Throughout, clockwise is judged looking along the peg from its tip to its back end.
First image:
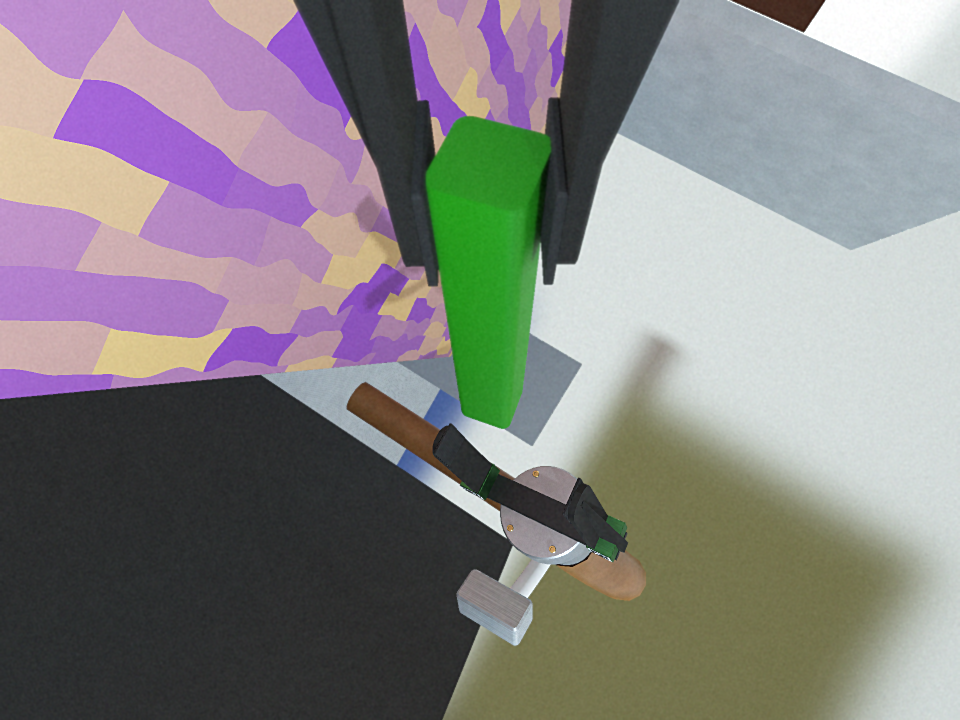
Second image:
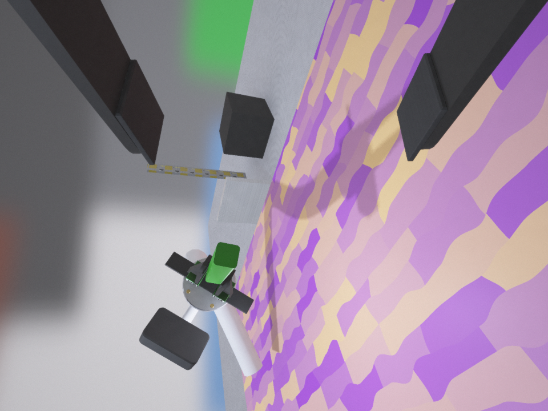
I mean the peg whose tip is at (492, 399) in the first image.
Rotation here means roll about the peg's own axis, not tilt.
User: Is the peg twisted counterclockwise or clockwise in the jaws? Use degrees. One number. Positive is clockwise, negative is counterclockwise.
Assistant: -21
